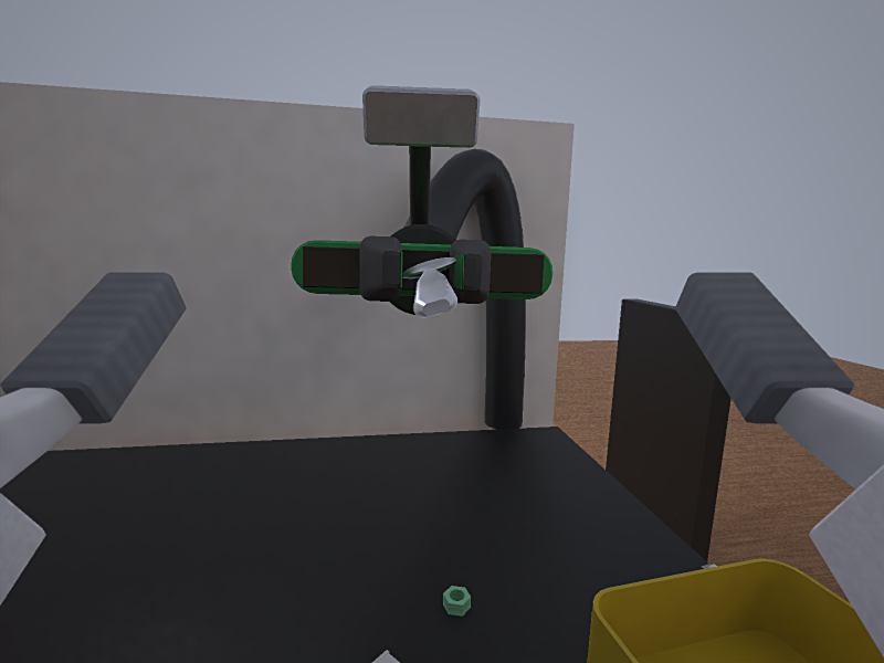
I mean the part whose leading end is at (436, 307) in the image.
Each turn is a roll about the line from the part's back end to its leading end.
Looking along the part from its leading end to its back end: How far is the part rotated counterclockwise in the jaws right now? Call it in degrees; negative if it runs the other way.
+18.2
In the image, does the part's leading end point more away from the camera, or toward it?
toward
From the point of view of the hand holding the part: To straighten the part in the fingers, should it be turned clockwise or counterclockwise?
counterclockwise
